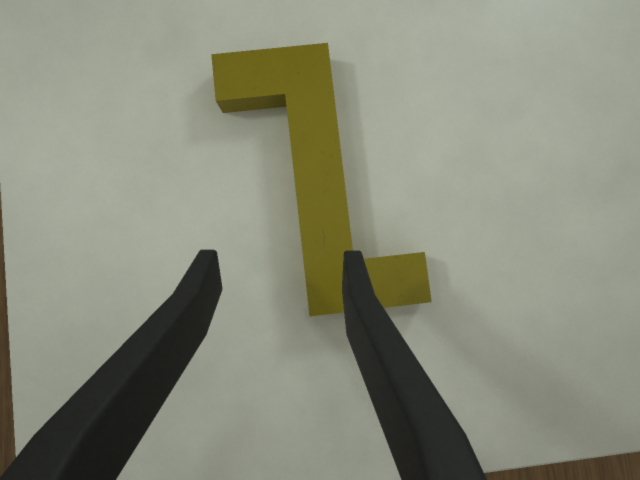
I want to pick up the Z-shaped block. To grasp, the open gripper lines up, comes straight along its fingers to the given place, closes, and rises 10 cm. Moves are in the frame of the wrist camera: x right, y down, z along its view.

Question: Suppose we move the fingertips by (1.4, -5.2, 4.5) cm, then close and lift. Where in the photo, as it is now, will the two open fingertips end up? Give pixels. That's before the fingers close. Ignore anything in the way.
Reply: (266, 173) and (362, 174)

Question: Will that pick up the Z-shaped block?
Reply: Yes

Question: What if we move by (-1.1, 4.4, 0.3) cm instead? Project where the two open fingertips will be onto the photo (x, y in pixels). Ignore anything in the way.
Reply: (197, 366) and (318, 366)

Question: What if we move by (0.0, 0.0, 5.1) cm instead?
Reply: (243, 264) and (337, 264)

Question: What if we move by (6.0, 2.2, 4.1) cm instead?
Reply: (346, 304) and (444, 305)

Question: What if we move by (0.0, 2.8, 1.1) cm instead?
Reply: (225, 328) and (341, 329)
